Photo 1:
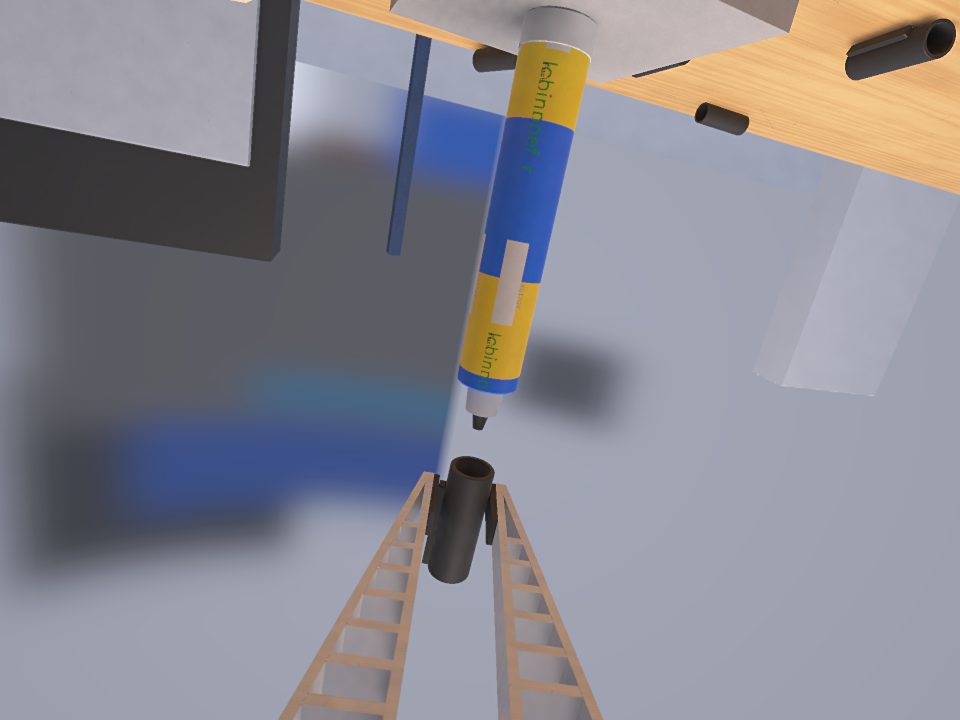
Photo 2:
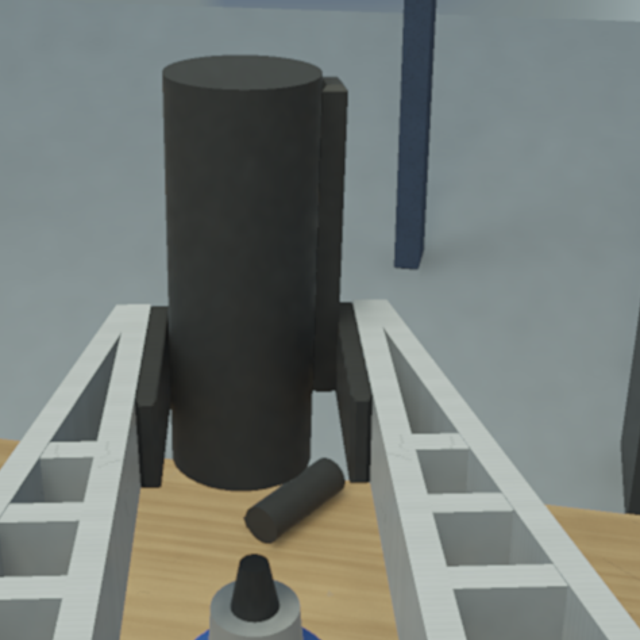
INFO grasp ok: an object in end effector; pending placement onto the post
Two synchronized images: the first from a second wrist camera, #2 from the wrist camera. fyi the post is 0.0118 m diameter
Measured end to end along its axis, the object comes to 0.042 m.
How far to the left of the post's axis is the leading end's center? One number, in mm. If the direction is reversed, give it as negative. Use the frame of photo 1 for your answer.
-1

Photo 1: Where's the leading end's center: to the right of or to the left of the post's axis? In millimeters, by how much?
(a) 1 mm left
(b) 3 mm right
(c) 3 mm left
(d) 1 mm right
d

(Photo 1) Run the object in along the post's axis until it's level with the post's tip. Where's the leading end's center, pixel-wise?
(481, 428)

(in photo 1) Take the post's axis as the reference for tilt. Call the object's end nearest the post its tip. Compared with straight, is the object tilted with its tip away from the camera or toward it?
It's tilted with its tip toward the camera.

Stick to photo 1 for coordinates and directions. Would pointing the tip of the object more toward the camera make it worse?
Yes

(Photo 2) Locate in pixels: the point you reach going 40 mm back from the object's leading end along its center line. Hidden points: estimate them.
(242, 92)

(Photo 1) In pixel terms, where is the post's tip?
(477, 427)

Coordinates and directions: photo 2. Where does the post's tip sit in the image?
(254, 563)

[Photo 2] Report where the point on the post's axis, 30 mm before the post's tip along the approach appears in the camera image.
(248, 329)

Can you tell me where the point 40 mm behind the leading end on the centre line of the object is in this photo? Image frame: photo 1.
(449, 563)

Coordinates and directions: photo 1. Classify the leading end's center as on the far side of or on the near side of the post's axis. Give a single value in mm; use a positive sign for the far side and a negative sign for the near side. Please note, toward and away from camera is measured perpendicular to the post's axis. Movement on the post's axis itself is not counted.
0

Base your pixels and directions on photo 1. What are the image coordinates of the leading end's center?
(472, 467)

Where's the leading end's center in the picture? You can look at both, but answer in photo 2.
(241, 455)

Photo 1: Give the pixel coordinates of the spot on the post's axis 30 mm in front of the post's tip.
(461, 507)

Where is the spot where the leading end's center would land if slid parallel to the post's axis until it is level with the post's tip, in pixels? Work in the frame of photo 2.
(244, 562)

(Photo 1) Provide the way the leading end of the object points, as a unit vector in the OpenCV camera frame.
[0.21, -0.93, -0.31]
